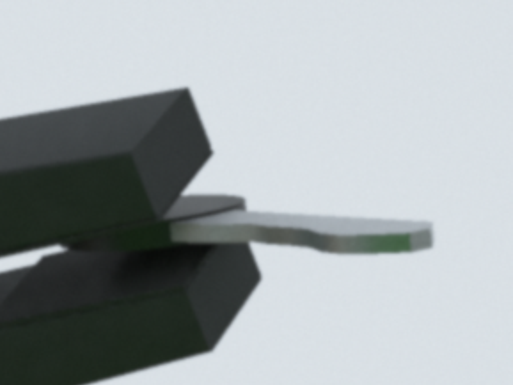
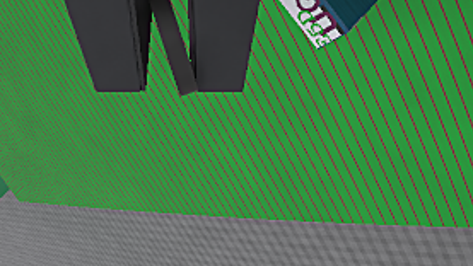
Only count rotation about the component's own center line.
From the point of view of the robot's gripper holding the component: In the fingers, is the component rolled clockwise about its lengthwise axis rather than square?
no
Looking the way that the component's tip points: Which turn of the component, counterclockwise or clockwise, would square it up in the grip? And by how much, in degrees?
clockwise, 18 degrees
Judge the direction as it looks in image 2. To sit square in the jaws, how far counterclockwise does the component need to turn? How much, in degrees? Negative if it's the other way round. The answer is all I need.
-18
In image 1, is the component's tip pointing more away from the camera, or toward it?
toward
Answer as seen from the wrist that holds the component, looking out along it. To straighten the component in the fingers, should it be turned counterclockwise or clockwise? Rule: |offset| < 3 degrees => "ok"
clockwise
